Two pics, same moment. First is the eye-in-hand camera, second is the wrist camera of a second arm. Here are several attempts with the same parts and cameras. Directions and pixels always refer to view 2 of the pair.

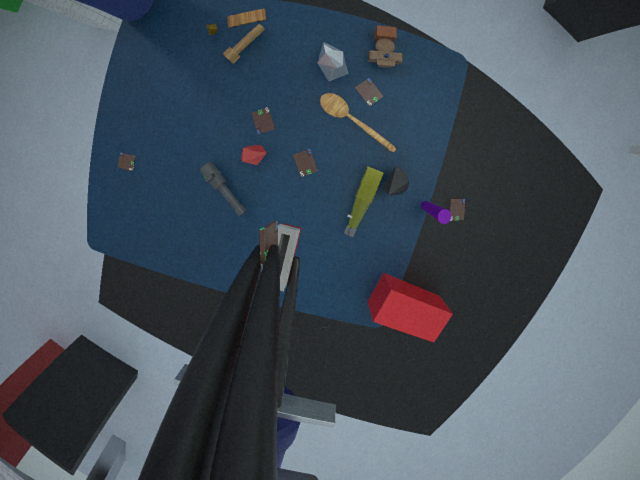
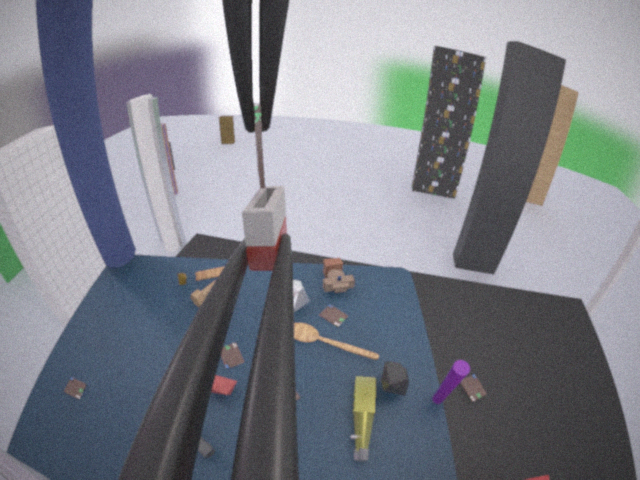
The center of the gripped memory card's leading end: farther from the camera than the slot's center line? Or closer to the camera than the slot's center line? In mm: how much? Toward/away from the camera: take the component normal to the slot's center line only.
Farther, 8.1 mm

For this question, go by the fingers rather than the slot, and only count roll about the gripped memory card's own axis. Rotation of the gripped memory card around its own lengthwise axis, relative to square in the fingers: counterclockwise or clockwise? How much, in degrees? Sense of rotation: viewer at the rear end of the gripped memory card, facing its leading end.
0°

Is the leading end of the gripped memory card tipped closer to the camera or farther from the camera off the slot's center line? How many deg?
Farther, 4°

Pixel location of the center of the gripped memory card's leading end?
[261, 179]

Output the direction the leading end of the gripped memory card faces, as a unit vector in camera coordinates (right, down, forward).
[-0.01, 0.85, 0.52]

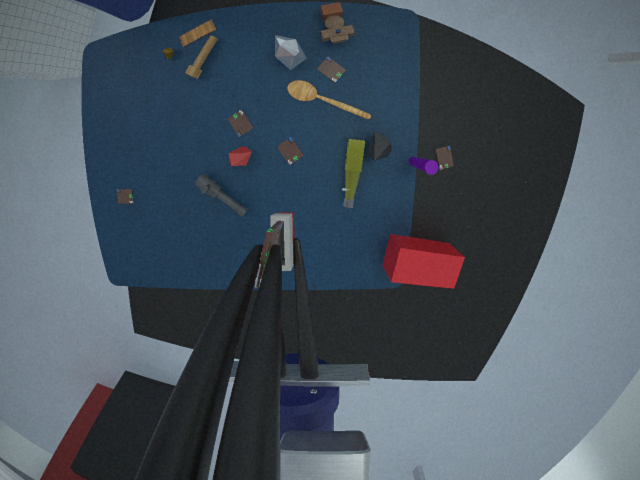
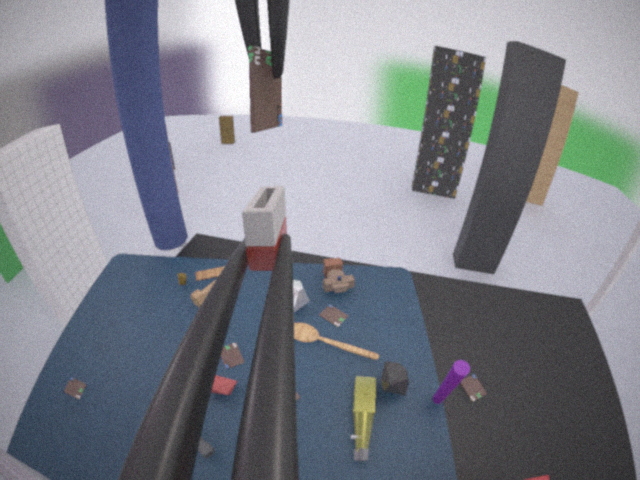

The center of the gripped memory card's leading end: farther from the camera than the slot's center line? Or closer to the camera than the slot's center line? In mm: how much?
Farther, 4.6 mm

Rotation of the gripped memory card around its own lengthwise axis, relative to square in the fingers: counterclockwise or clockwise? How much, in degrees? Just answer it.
Clockwise, 16°

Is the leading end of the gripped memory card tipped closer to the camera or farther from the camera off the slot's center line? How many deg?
Farther, 1°

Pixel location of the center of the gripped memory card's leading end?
[267, 129]

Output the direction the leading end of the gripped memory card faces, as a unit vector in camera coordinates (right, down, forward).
[-0.01, 0.88, 0.47]

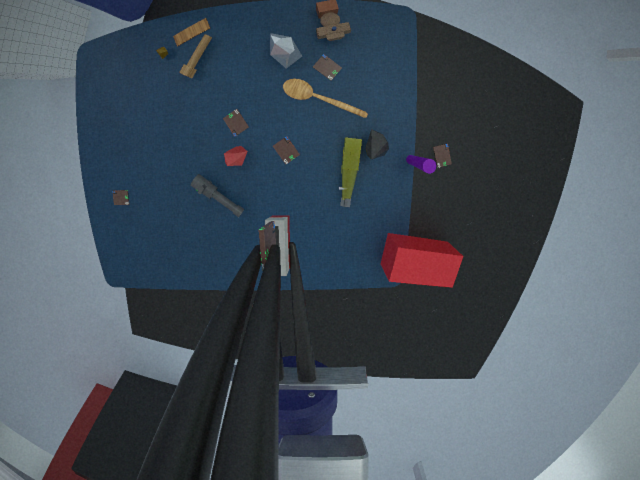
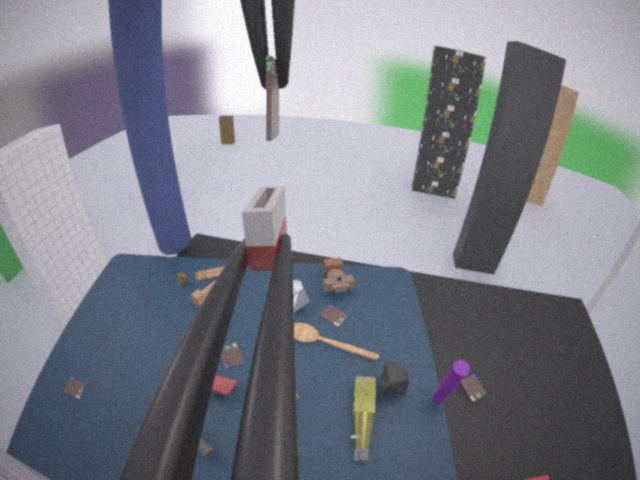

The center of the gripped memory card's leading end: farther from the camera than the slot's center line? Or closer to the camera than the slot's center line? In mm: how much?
Farther, 5.9 mm

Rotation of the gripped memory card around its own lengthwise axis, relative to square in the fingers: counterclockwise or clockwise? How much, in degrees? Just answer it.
Counterclockwise, 3°

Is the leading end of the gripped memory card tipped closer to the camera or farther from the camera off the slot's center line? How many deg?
Closer, 1°

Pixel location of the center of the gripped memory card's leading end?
[273, 138]

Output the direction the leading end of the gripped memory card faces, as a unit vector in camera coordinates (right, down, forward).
[-0.03, 0.90, 0.44]

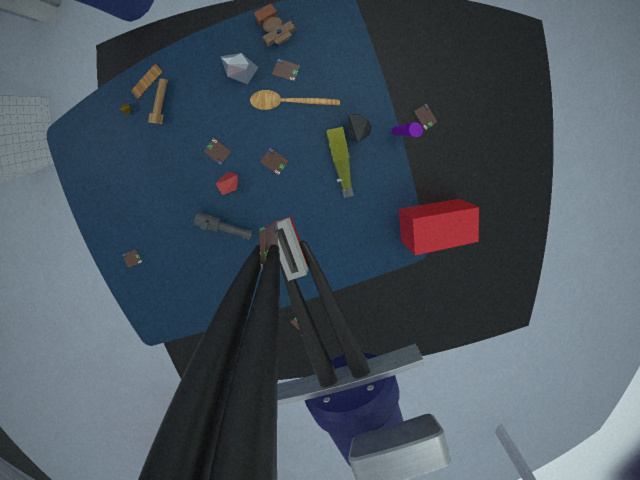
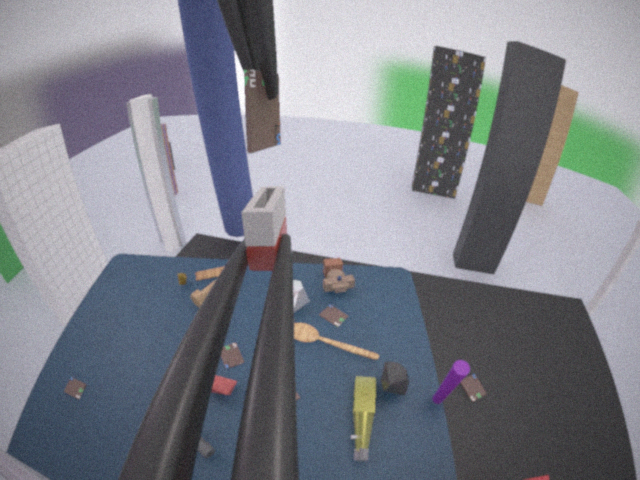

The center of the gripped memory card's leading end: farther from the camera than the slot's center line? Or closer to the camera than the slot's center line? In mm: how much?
Farther, 7.7 mm

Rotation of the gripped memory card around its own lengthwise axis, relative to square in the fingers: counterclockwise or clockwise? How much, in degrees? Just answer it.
0°

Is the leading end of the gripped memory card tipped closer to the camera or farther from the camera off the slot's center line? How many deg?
0°

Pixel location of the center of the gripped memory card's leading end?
[265, 148]

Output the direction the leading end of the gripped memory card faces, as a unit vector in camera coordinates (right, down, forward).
[0.00, 0.89, 0.46]

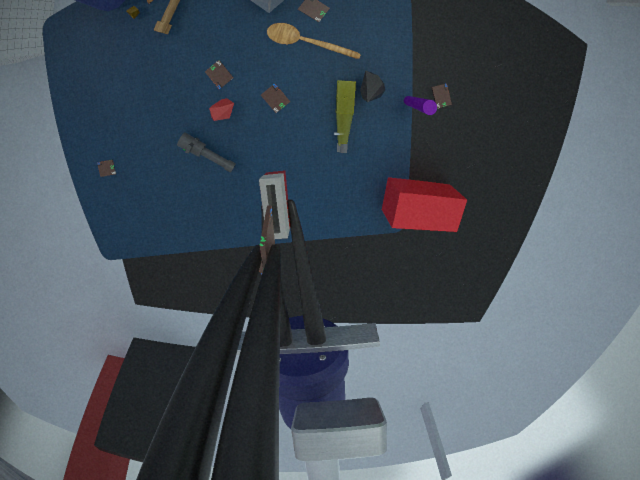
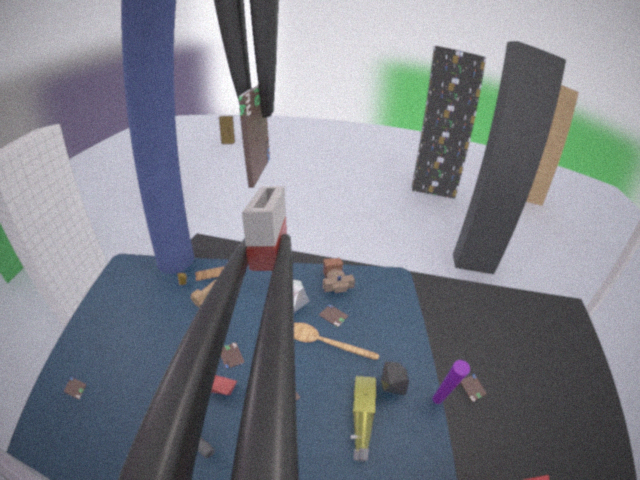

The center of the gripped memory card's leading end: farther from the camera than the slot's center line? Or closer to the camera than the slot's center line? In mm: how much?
Closer, 5.4 mm

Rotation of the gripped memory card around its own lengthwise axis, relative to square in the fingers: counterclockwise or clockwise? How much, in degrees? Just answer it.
Clockwise, 1°

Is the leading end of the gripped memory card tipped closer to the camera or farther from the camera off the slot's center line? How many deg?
Farther, 14°

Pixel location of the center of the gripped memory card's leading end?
[260, 172]

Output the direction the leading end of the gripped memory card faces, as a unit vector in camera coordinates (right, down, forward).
[-0.03, 0.75, 0.66]

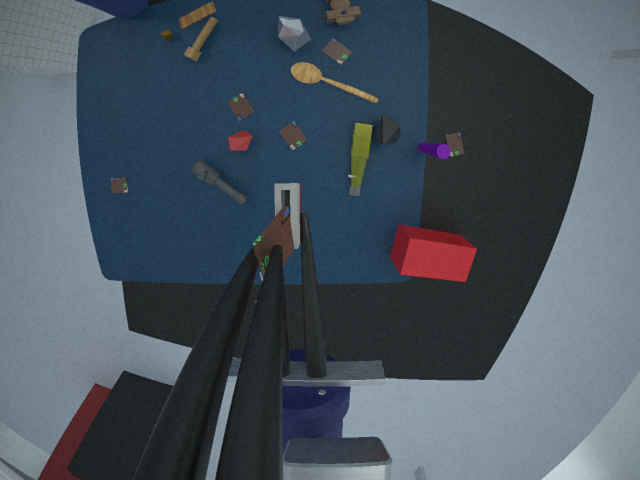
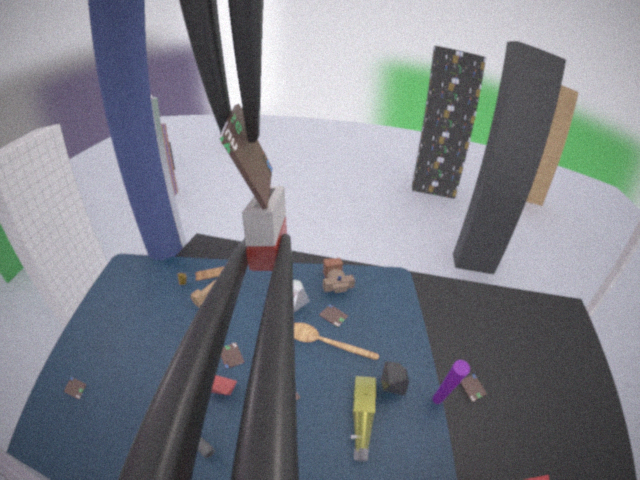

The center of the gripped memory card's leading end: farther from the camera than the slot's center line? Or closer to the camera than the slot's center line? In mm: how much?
Closer, 5.4 mm

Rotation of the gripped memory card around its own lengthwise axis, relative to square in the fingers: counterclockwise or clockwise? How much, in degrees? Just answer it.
Counterclockwise, 4°

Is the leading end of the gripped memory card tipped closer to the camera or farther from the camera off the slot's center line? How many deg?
Farther, 21°

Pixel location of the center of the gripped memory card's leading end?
[268, 187]

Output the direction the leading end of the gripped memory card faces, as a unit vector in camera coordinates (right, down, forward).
[0.28, 0.59, 0.76]
